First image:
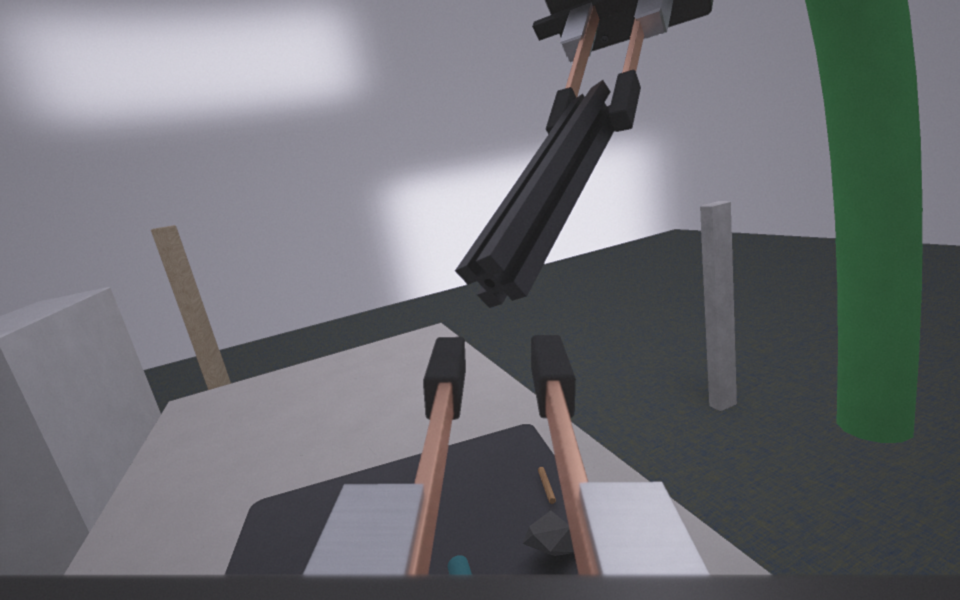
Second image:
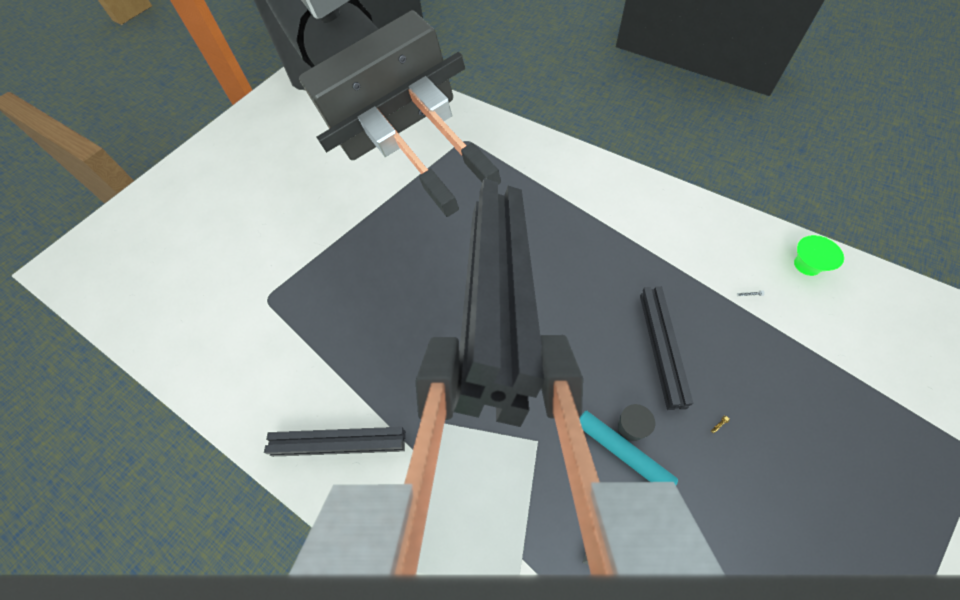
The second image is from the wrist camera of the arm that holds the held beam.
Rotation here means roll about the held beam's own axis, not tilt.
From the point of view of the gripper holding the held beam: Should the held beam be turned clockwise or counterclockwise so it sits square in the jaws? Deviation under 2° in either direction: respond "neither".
counterclockwise
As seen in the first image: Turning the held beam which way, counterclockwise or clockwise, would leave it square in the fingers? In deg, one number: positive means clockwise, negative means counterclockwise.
+19
